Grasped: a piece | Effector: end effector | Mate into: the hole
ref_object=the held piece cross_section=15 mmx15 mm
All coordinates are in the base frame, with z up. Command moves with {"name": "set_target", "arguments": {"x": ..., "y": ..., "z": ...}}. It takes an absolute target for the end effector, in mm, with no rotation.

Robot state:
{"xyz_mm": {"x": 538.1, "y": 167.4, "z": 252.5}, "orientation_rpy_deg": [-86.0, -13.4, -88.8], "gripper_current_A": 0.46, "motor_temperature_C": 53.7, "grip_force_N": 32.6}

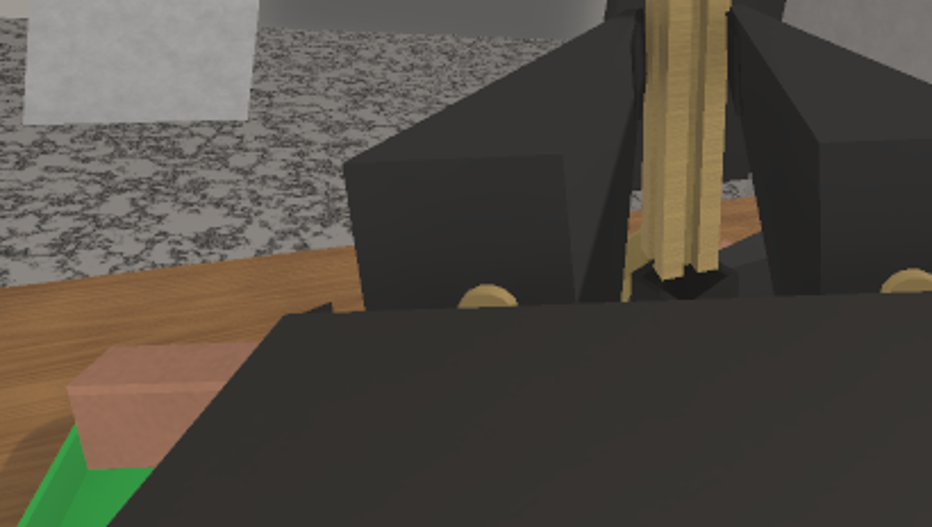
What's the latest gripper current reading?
0.46 A
